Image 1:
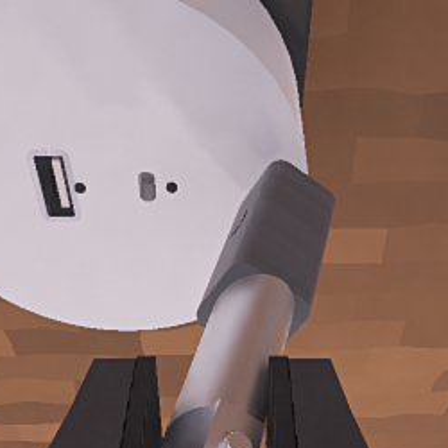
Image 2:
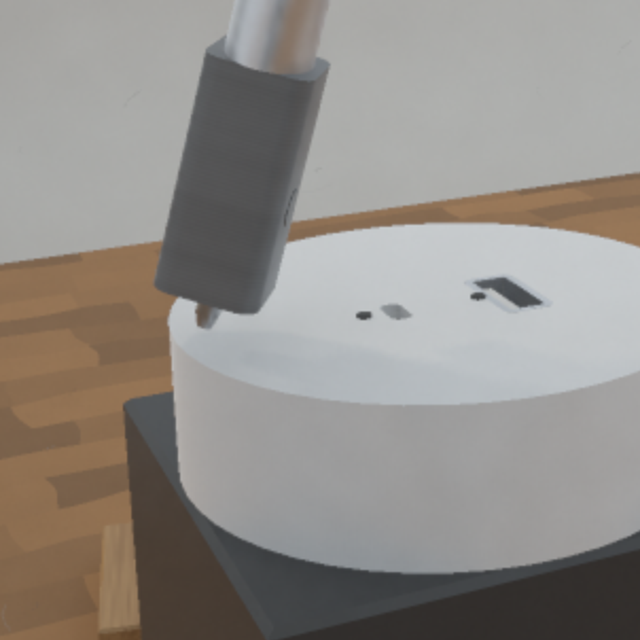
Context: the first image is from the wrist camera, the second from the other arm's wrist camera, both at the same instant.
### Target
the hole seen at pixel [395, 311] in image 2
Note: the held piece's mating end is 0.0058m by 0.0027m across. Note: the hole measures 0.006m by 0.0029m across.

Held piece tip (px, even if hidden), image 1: (291,192)
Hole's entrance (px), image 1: (147,187)
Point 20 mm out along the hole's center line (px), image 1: (141,268)
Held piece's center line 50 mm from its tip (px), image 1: (225,395)
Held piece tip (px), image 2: (206,322)
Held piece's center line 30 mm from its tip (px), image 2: (262,86)
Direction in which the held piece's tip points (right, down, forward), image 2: [-0.26, 0.93, 0.26]
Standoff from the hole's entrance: 3.0 mm
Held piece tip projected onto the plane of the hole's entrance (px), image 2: (208,346)
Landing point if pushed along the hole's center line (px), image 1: (290,181)

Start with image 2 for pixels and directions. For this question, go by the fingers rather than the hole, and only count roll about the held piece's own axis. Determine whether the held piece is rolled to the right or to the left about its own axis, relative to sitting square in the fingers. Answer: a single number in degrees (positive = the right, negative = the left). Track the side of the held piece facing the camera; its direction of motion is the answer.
-31

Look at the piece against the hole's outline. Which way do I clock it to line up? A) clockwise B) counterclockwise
B

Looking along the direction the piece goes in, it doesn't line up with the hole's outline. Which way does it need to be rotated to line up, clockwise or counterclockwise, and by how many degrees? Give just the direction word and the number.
counterclockwise 30

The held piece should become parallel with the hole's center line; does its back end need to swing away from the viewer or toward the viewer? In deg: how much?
Away, 4 degrees

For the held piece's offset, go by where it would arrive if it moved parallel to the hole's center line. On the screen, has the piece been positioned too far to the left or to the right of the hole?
It has been positioned too far to the left.

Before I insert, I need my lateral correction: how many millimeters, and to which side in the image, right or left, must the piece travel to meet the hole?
23.1 mm, right

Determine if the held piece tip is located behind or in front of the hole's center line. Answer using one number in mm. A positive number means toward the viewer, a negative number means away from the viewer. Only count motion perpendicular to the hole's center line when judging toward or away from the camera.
+8.3

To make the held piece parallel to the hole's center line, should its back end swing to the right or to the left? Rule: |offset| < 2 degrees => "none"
Left

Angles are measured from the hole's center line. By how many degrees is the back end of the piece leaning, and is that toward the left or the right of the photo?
16°, toward the right.

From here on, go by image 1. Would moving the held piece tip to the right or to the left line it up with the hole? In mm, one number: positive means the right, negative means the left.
-24.6
